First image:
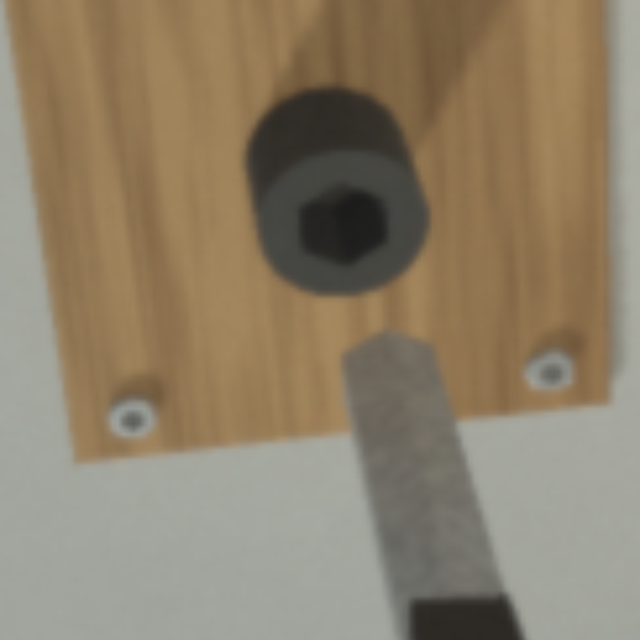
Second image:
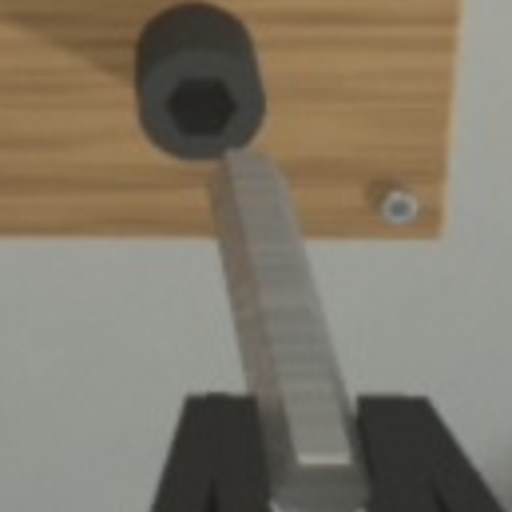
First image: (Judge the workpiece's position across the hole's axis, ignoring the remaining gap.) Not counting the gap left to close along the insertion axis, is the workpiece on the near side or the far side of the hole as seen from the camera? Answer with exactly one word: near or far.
far

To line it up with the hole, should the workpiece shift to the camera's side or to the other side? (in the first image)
the camera's side

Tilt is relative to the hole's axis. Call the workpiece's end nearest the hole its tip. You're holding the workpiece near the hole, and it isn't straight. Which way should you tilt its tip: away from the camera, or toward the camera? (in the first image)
away
